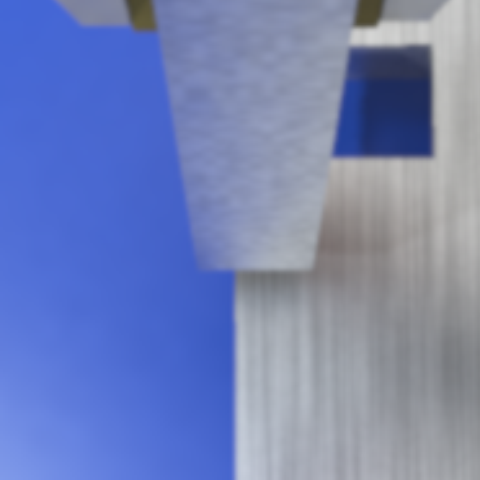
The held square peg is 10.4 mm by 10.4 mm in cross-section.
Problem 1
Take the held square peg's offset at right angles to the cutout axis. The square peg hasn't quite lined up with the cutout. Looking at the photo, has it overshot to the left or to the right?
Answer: It has overshot to the left.
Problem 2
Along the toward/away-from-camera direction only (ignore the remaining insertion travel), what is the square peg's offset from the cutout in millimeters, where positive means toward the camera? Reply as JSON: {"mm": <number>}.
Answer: {"mm": 15}
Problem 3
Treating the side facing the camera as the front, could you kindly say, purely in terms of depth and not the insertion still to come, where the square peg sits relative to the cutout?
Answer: In front of it
